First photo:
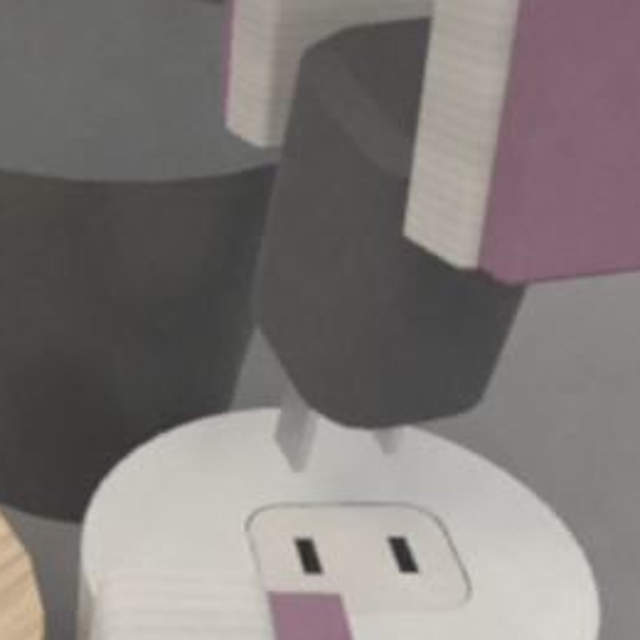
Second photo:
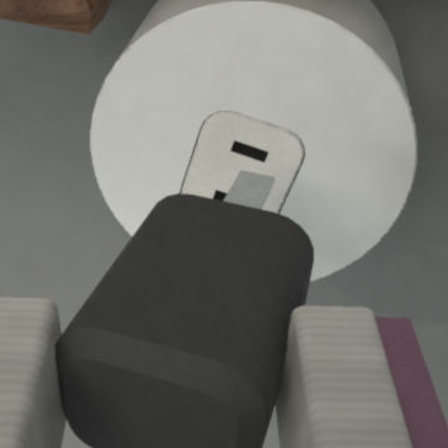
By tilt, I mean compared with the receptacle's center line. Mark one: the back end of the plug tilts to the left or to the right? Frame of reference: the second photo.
left
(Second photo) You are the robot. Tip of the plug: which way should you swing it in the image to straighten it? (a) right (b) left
b
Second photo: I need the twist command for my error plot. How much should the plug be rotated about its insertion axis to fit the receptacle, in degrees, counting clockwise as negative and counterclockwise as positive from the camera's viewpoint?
-14°
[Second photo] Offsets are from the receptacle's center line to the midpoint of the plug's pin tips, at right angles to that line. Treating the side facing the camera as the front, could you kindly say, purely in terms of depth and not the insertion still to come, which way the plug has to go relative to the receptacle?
Toward the back
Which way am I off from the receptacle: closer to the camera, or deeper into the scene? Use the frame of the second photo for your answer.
Closer to the camera.
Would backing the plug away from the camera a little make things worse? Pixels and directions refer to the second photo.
No
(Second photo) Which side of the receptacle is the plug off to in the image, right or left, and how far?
Right, 3.8 mm
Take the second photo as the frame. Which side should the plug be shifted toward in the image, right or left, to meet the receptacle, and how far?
Left, 3.8 mm
